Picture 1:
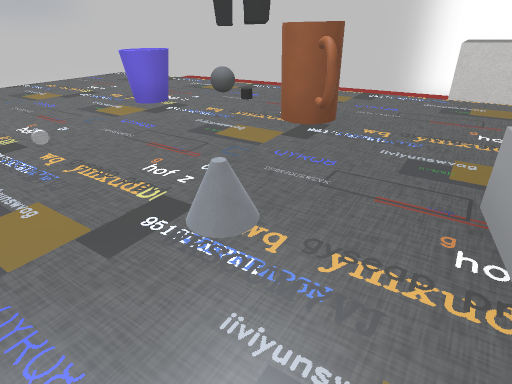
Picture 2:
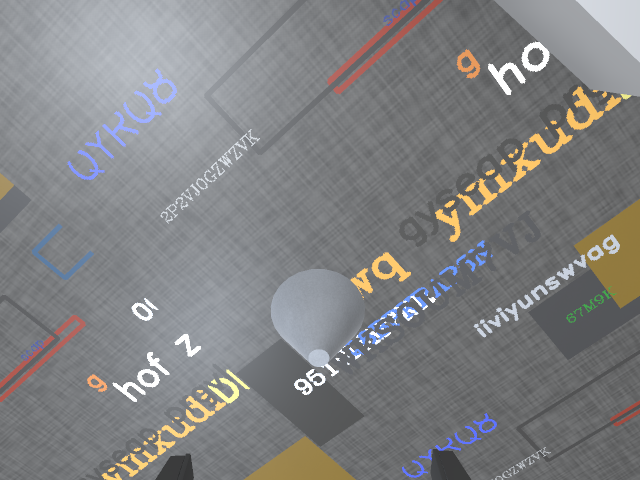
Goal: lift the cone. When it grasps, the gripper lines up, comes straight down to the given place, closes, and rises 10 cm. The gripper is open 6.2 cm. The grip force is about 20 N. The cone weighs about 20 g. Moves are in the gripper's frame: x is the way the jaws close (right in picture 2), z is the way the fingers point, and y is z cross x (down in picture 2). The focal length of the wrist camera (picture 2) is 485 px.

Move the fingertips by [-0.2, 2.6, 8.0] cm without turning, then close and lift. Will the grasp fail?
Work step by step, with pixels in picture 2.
Open fingertips: [237, 361] and [381, 359]
Their height above the table: 2.2 cm
Way in: clear.
The fingers overlap it by 0.8 cm from their tips.
They meet a corner or a slope.
That's too steep for friction to hold.
Answer: Yes.

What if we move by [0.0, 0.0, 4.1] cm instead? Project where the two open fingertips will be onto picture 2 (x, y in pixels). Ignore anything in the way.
[220, 367] and [403, 364]

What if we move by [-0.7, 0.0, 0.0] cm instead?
[165, 465] and [404, 461]

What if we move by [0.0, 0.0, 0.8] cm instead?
[199, 442] and [424, 438]

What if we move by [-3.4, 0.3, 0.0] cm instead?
[61, 475] and [299, 470]
